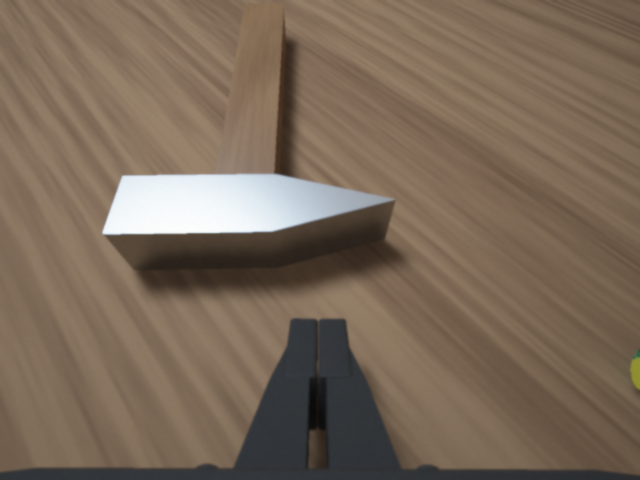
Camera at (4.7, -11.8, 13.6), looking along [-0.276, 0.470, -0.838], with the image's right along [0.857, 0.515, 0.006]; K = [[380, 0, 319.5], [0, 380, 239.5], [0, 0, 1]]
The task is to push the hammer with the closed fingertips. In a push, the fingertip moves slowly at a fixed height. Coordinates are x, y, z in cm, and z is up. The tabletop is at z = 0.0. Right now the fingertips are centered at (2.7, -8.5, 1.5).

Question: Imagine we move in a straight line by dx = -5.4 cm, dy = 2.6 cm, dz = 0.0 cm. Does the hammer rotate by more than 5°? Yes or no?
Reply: No

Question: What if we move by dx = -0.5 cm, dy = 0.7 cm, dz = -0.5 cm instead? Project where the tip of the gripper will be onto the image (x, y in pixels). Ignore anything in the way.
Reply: (316, 322)

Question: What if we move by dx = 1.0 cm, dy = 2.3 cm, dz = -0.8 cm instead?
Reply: (374, 308)

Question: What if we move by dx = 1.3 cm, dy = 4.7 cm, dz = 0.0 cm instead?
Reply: (413, 252)
